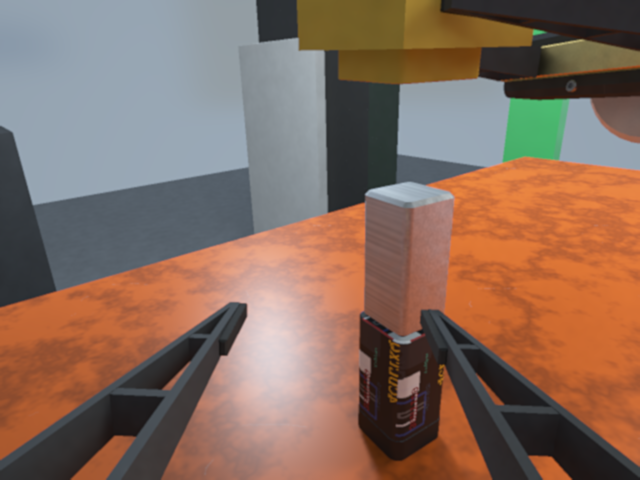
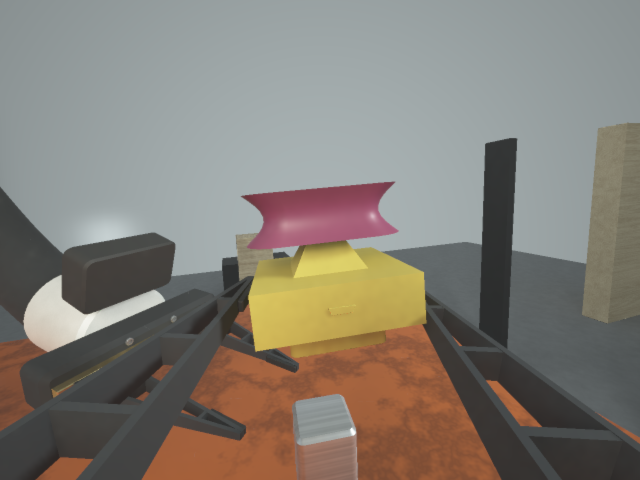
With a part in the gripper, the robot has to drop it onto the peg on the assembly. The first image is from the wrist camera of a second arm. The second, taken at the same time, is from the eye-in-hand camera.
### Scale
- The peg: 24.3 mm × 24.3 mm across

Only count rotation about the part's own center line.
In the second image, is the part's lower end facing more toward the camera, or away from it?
Away

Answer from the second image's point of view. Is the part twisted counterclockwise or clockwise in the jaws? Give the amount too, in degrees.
Counterclockwise, 11 degrees
